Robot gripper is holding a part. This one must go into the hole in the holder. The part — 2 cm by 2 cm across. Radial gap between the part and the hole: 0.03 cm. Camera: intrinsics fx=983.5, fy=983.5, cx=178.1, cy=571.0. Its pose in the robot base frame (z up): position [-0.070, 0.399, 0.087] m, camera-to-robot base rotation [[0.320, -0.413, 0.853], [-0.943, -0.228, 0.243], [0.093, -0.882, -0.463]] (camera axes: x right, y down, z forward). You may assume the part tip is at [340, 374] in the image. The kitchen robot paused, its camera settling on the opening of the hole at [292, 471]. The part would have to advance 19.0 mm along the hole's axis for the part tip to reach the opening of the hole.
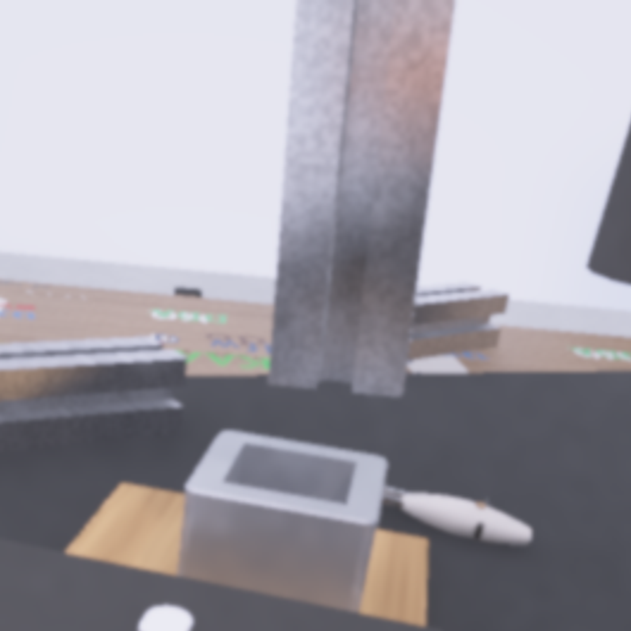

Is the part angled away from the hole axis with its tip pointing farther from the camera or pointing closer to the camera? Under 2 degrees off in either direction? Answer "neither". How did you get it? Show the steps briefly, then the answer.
If it were straight, the part would be seen about 75° from end-on
It's seen about 76° from end-on
Its back end leans 76 - 75 = 1° farther from the camera, so its tip points closer to the camera
So: neither
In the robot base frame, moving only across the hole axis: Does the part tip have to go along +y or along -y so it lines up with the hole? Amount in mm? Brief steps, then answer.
Move right ≈ -5.2 mm, along [0.15, -0.99, 0.00]
Move farther from the camera ≈ 4.2 mm, along [0.99, 0.15, 0.00]
y: -5.2 × -0.99 + 4.2 × 0.15 = 5.8 mm
So: 5.8 mm +y
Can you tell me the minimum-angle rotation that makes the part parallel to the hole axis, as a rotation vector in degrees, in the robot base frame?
[4, -1, 0]
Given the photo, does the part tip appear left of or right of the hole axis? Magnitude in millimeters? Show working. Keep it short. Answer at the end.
Tip at [340, 374], hole at [292, 471]
Gap along the axis ≈ 19.0 mm
Pushed straight in, it lands at [321, 485]
Its miss has a component of 30.7 px right
Scale that way ≈ 5.94 px/mm
Offset = 30.7 / 5.94 = 5.2 mm
So: 5.2 mm right
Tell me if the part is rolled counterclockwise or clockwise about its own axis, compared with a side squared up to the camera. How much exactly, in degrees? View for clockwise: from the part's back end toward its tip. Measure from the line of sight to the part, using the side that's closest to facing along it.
4 degrees clockwise
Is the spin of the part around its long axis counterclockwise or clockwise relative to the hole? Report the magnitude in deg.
0 degrees
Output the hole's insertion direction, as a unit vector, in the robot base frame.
[0.00, 0.00, -1.00]
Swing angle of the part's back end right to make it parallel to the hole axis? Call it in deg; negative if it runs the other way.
4
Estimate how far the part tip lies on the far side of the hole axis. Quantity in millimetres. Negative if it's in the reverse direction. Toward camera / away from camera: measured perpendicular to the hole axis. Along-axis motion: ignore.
-4.2
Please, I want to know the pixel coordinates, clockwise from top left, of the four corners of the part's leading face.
[286, 354], [407, 365], [402, 396], [267, 384]
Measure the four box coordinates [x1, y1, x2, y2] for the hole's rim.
[221, 442, 357, 504]
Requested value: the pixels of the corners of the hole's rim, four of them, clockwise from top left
[244, 442], [357, 461], [346, 504], [221, 482]
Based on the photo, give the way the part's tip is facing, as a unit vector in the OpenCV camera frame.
[-0.03, 0.90, 0.44]
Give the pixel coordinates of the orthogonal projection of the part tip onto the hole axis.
[309, 362]
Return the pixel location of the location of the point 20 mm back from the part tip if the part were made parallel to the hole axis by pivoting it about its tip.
[363, 243]
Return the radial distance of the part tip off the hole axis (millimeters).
6.7
